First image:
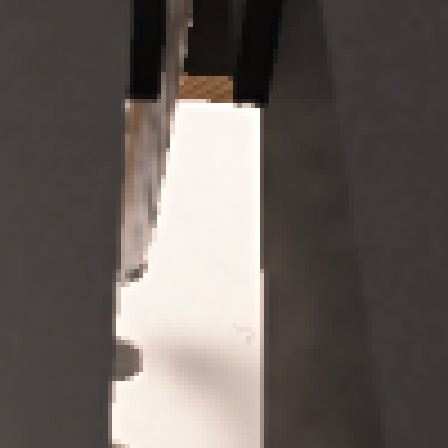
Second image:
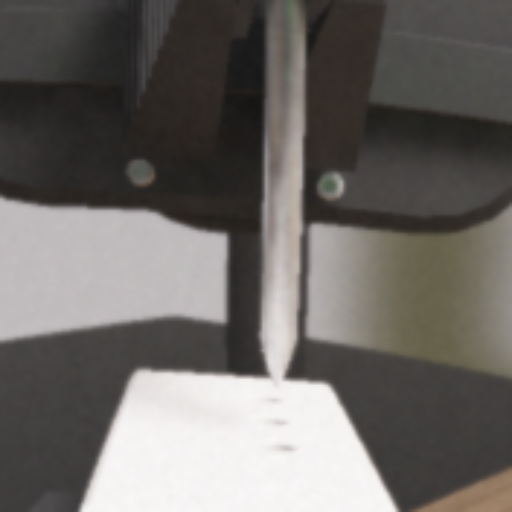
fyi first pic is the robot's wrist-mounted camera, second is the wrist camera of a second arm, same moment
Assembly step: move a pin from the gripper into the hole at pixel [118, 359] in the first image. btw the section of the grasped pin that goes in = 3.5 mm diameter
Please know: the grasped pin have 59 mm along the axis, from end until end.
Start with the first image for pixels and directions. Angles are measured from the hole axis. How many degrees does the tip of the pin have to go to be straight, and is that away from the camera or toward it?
11.8°, away from the camera
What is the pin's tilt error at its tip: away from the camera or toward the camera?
The tip is off by 11.8° toward the camera.
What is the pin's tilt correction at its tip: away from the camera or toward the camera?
The tip needs 11.8° away from the camera.
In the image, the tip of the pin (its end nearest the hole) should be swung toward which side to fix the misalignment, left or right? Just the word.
right
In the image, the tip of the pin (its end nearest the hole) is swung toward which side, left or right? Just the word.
left
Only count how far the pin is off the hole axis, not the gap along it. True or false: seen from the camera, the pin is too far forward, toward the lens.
False
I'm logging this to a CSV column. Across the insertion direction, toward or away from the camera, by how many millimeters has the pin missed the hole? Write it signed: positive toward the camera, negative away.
-4.3
